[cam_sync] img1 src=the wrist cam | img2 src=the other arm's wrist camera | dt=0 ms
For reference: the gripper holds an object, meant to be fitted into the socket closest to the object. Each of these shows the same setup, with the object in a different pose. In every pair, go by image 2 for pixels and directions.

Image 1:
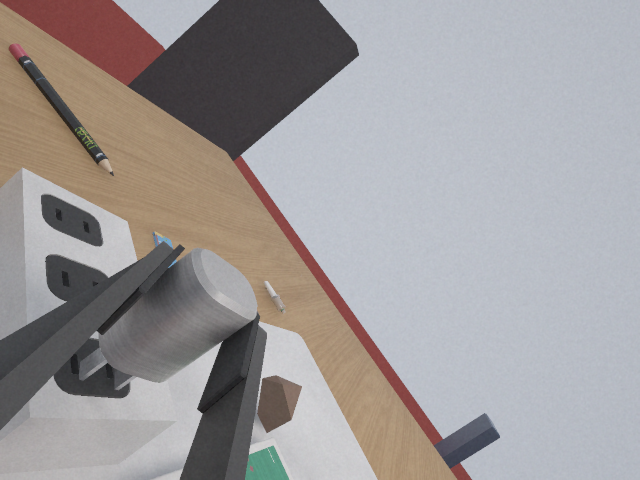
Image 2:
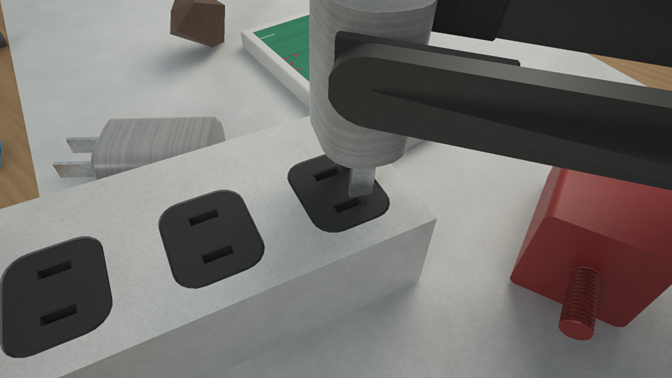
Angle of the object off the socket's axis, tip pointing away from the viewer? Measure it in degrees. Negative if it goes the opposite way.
-1.3

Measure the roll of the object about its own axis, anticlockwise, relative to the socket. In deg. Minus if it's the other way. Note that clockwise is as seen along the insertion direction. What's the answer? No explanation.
-9.4

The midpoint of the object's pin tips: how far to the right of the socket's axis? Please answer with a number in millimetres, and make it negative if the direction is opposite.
+4.1

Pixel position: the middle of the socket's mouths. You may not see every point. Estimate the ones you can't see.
(337, 188)

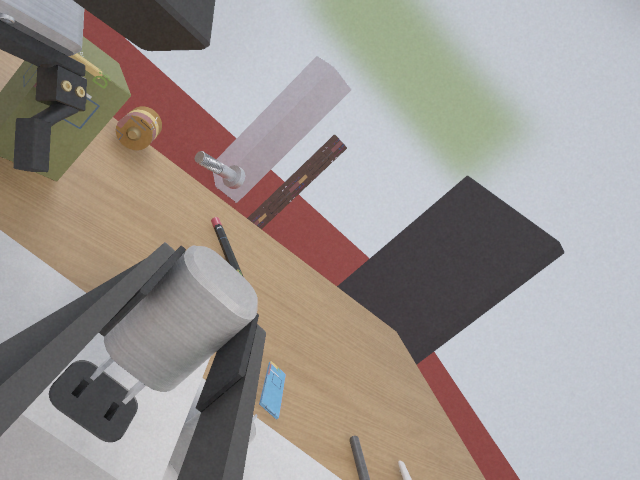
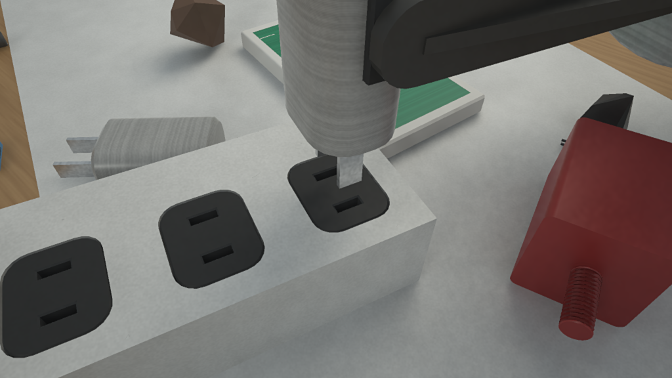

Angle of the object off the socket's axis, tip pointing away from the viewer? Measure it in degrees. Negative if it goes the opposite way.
0.0

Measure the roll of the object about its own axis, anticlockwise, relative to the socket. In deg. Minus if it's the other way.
0.0

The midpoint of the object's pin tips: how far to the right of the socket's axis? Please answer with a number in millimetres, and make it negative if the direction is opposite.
0.0

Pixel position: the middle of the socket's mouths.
(337, 188)
